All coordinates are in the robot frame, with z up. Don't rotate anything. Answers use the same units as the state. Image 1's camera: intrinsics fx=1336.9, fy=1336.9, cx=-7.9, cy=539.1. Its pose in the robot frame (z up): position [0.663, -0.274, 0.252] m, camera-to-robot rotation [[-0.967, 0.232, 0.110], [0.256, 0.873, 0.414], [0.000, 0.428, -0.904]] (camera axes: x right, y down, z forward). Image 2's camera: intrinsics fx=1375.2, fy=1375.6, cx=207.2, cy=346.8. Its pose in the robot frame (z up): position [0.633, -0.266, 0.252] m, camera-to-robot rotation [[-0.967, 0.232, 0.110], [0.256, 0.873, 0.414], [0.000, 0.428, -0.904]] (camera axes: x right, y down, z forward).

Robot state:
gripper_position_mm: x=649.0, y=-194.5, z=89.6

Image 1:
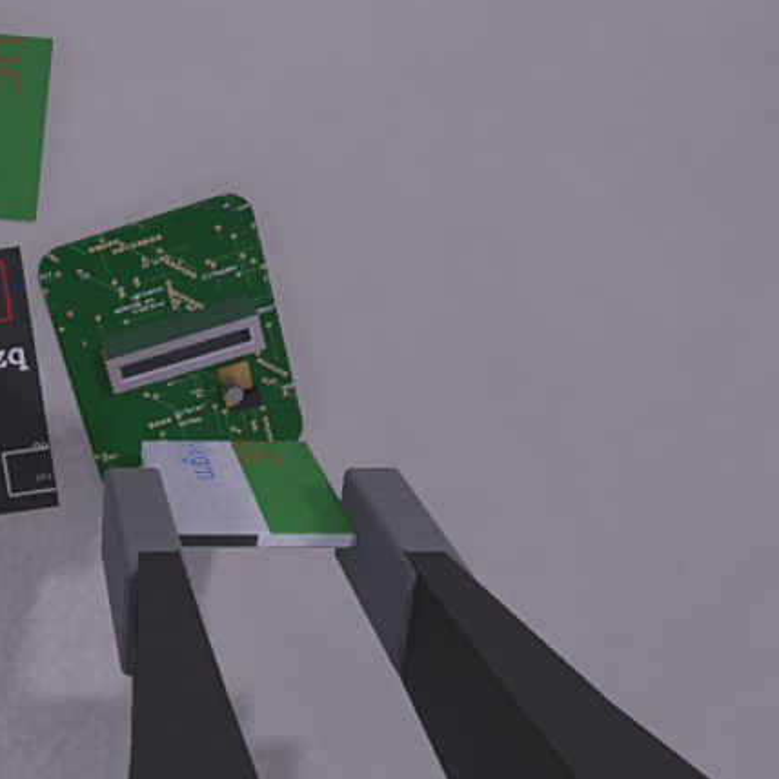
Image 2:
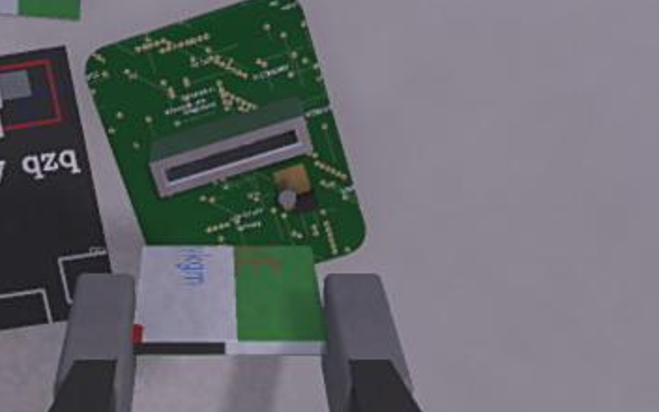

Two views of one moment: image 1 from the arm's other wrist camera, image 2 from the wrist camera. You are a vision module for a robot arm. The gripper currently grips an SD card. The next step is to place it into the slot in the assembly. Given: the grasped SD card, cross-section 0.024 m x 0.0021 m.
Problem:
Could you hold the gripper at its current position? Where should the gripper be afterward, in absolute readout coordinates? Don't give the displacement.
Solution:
x=649.0, y=-194.5, z=89.6
